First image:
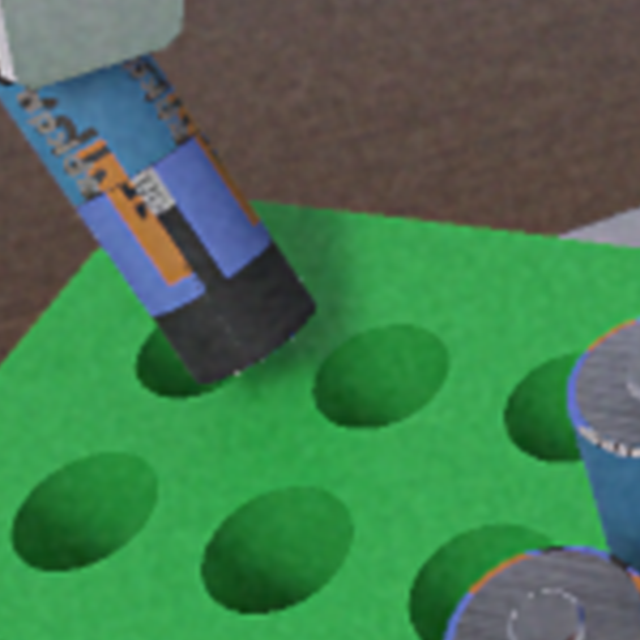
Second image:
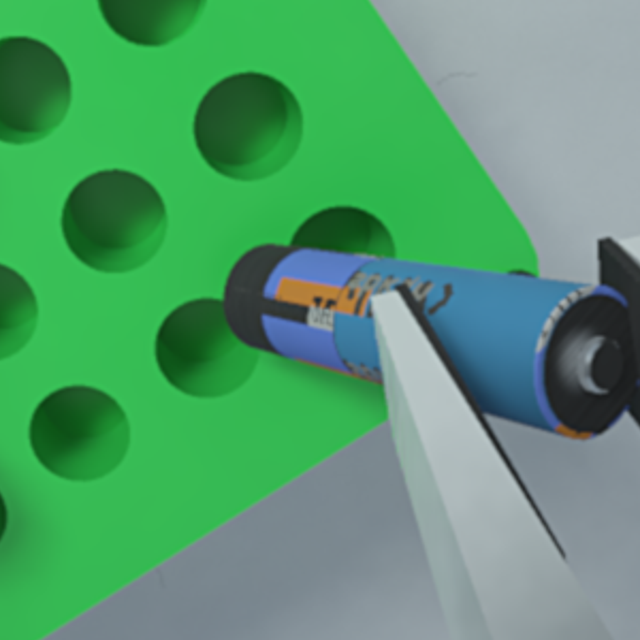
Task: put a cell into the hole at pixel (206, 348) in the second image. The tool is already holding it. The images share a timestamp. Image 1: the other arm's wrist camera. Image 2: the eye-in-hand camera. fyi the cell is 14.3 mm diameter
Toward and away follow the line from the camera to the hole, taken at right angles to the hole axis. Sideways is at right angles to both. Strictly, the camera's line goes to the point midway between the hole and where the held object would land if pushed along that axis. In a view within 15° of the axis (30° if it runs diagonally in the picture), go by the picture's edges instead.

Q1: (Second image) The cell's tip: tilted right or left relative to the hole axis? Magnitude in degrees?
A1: left, 29.8 degrees
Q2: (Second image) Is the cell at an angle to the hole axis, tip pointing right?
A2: no
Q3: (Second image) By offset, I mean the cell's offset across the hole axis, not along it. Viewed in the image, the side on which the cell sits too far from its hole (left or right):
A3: Right
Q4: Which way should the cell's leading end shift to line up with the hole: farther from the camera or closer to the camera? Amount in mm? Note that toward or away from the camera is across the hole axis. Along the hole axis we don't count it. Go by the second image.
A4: farther, 6.4 mm
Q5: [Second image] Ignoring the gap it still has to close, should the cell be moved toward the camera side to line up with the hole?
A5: No
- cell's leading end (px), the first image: (259, 345)
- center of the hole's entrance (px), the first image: (381, 375)
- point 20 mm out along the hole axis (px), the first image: (328, 236)
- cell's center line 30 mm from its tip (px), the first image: (94, 102)
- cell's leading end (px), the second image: (266, 296)
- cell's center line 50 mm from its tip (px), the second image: (593, 363)
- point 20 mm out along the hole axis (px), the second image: (216, 396)
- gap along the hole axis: 5.6 mm
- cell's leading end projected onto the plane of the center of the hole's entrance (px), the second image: (261, 286)
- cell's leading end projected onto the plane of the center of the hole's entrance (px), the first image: (275, 381)
